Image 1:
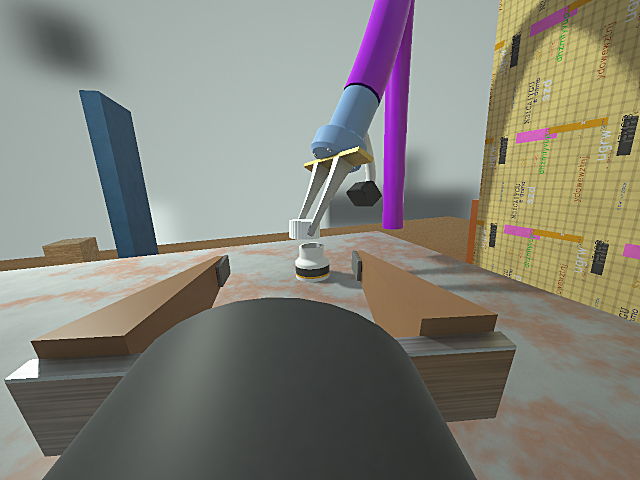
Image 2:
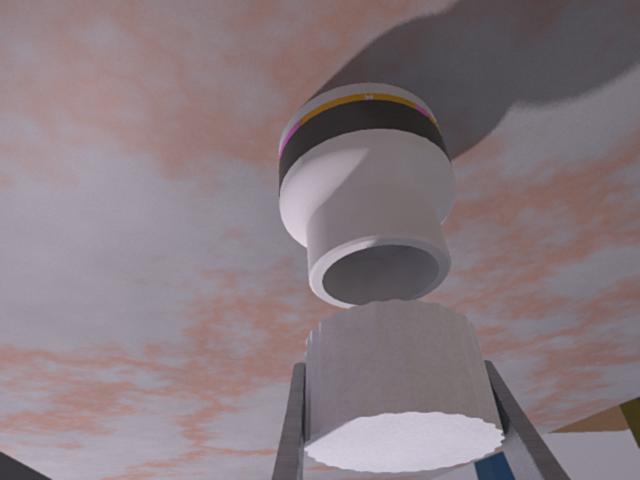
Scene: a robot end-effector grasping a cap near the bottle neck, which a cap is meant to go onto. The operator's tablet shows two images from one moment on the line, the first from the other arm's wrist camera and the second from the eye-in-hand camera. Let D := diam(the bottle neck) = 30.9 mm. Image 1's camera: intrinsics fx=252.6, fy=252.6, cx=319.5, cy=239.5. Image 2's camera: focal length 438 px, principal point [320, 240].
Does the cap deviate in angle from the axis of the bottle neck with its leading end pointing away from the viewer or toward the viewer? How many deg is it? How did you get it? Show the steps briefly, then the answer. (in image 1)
If it were straight, the cap would be seen about 77° from end-on
It's seen about 83° from end-on
Its tail end leans 83 - 77 = 6° away from the viewer, so its leading end points toward the viewer
Answer: toward, 6°

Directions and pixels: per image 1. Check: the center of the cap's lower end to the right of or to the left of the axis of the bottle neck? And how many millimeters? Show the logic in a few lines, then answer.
Leading end at [304, 237], bottle neck at [311, 245]
Gap along the axis ≈ 11.8 mm
Pushed straight on, it lands at [305, 246]
Its miss has a component of 6.2 px to the left
Scale that way ≈ 0.81 px/mm
Offset = 6.2 / 0.81 = 7.7 mm
Answer: left, 7.7 mm

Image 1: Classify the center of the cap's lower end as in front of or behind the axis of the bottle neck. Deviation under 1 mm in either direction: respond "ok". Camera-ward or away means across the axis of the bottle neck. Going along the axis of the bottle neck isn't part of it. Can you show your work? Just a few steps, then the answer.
Image 1: leading end at [304, 237], bottle neck at [311, 245]
Image 2: leading end at [389, 345], bottle neck at [380, 278]
Let g be the gap along the axis, d the offset away from image 1's camera, and s the offset to the right in image 1
s ≈ -7.7 mm
In image 1 it looks 10.1 mm out along the axis: 0.97 g + 0.25 d = 10.1
In image 2 it looks -0.4 mm across the axis (right is positive): -0.81 d + 0.59 s = -0.4
Solving: g = 11.7 mm, d = -5.1 mm
Answer: in front

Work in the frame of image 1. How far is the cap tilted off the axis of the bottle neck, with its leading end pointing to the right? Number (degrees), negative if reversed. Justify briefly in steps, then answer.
Leading end at [304, 237]
20 mm back along its center line: [304, 221]
If it were straight, that would be at [303, 221]
The difference has a component of 1.0 px to the right
At about 0.84 px/mm, that's 1.0 / 0.84 = 1.2 mm
Its tail end leans asin(1.2 / 20) = 3° that way, so its leading end points to the left
Answer: -3
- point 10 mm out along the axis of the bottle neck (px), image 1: [311, 237]
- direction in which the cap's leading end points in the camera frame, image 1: [-0.01, 0.99, 0.14]
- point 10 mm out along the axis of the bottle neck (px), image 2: [387, 320]
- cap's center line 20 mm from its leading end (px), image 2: [401, 442]
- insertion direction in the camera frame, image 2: [-0.07, -0.81, 0.59]
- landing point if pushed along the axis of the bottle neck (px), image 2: [381, 298]

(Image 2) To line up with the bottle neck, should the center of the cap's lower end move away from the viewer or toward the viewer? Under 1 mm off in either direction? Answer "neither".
toward
